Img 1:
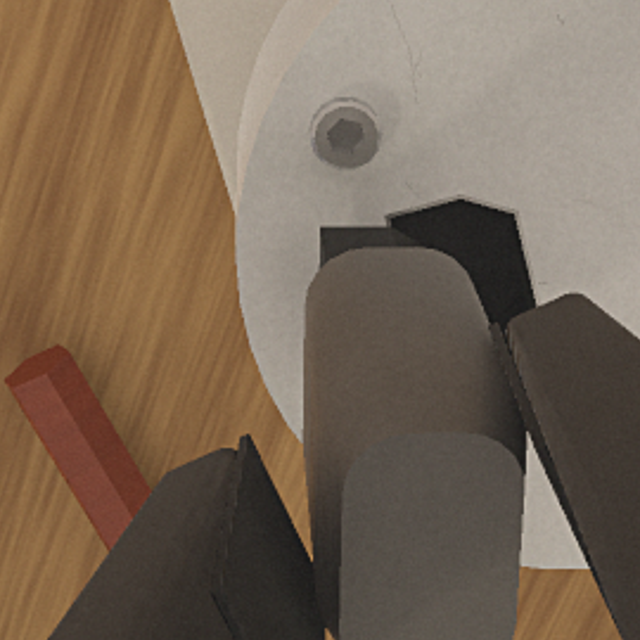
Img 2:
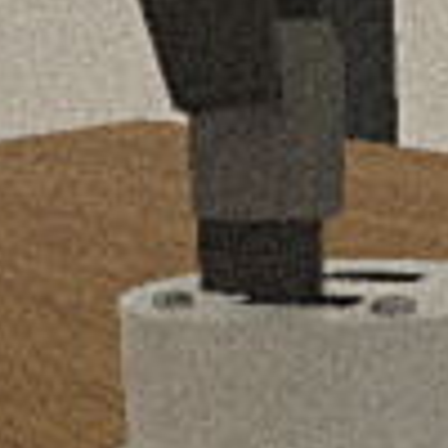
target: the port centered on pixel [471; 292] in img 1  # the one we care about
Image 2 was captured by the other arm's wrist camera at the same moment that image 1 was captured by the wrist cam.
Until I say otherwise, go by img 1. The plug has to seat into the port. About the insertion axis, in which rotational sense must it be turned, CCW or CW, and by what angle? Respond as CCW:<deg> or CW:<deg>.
CCW:16
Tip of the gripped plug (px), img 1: (375, 317)
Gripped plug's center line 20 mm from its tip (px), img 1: (397, 413)
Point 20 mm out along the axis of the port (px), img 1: (508, 382)
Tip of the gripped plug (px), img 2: (269, 291)
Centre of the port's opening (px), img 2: (304, 299)
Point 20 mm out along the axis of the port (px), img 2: (301, 177)
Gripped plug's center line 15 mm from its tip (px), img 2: (266, 196)
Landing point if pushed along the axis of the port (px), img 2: (269, 309)
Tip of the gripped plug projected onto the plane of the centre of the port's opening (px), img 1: (373, 305)
